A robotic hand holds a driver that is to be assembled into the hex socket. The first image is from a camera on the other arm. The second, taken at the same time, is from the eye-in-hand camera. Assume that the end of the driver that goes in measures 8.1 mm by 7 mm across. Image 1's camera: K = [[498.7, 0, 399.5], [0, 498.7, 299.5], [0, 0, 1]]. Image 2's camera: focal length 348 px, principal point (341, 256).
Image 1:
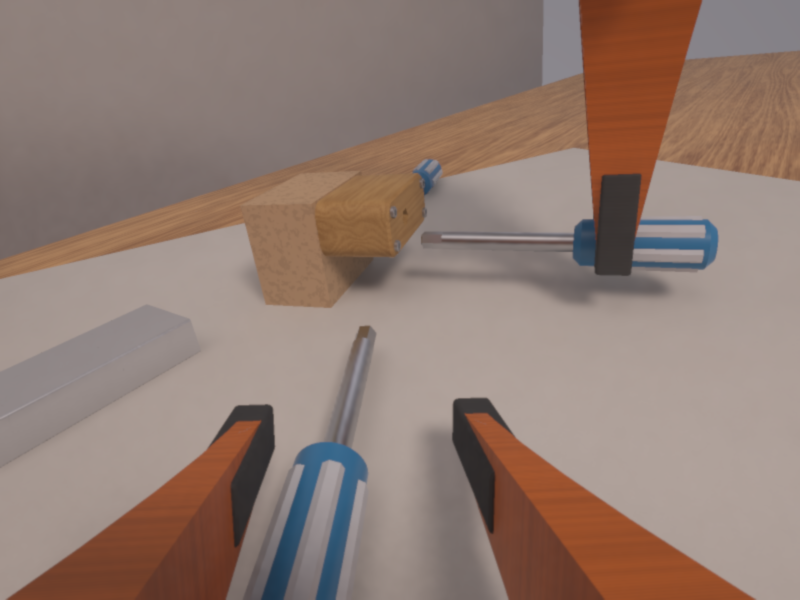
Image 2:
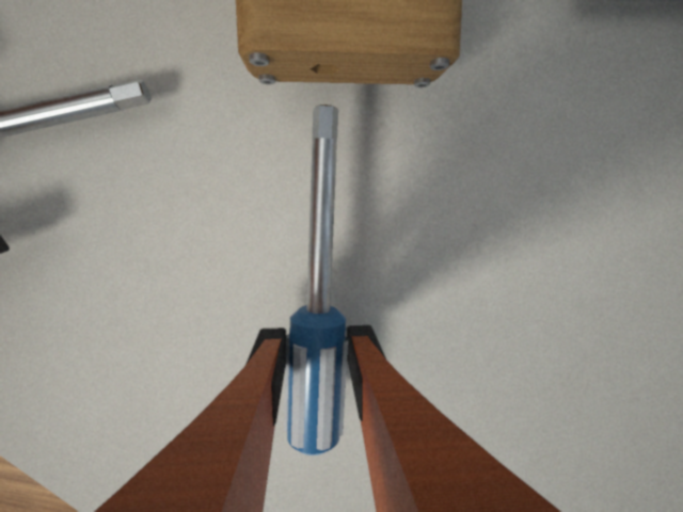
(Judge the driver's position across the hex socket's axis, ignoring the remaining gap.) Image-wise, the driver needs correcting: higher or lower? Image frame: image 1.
Higher
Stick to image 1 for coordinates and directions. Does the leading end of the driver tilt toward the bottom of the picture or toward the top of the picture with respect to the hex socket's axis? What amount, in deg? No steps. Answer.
1° up
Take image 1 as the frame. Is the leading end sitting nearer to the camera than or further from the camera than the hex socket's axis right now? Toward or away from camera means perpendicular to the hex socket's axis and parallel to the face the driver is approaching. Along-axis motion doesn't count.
further
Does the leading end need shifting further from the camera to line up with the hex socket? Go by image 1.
no
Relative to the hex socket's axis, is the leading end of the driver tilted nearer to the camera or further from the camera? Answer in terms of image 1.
further
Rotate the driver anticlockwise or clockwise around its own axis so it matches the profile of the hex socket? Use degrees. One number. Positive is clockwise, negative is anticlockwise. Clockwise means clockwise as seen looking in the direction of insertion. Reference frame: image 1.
0
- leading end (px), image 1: (423, 239)
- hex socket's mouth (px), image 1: (405, 217)
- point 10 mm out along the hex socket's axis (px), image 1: (426, 217)
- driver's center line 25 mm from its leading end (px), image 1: (476, 240)
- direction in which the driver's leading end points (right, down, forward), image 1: [-0.93, -0.06, 0.35]
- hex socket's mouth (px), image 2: (325, 69)
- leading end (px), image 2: (325, 107)
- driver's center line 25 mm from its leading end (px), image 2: (322, 187)
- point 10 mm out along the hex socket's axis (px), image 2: (325, 107)
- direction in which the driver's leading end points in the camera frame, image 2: [0.05, -0.99, -0.16]
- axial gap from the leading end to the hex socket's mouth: 7 mm
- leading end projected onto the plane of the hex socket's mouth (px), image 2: (325, 82)
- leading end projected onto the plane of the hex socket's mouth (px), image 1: (408, 239)
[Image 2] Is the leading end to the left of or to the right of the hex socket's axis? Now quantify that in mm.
0 mm
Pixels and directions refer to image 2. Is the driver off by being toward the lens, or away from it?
Away from the lens, 11 mm.
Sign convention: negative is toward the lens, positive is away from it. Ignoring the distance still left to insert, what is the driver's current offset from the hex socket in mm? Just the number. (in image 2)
11
